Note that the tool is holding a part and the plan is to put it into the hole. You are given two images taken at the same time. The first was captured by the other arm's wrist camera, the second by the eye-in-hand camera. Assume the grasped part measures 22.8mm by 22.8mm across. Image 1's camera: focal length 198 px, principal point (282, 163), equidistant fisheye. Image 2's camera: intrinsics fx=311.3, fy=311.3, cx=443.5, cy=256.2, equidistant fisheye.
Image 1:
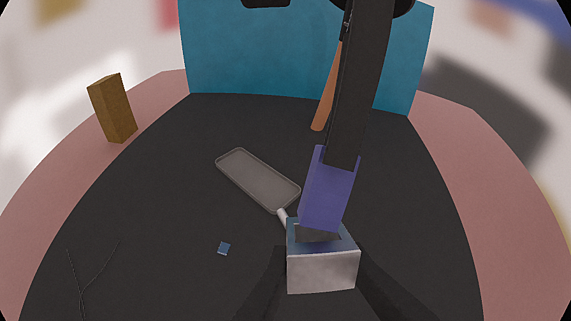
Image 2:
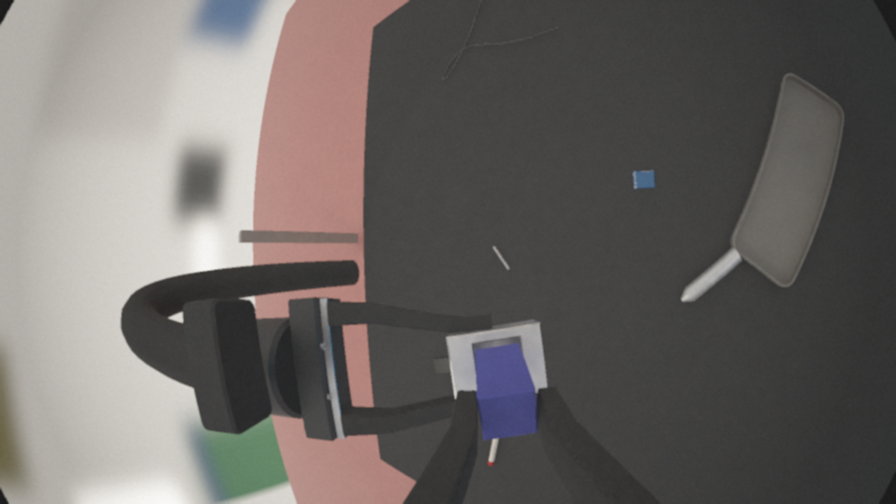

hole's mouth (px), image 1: (315, 231)
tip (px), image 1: (315, 222)
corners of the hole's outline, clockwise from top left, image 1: (294, 223), (330, 221), (340, 239), (296, 242)
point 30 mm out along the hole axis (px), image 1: (316, 185)
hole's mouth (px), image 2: (499, 363)
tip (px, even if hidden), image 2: (499, 364)
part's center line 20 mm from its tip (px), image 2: (502, 383)
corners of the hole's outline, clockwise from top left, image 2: (472, 344), (519, 336), (525, 381), (479, 388)
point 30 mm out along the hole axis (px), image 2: (502, 376)
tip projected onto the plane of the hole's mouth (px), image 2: (498, 362)
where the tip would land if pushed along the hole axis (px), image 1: (314, 231)

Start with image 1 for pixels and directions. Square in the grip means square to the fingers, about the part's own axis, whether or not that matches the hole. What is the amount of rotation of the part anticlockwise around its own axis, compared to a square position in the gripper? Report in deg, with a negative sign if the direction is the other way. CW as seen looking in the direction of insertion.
8.6

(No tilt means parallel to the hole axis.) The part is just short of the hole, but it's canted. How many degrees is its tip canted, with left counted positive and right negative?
+15.5°

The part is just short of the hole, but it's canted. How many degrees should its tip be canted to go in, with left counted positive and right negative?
-15.5°

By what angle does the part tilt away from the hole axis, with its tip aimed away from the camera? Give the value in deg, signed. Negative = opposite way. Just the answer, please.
-3.3

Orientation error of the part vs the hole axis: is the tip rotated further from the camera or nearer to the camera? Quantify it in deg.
3.3 degrees nearer

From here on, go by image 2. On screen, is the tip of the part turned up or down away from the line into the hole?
up

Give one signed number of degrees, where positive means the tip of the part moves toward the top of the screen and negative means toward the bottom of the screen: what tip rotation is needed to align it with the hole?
-15.6

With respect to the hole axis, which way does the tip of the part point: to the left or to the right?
left

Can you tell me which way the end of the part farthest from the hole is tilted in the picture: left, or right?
Right
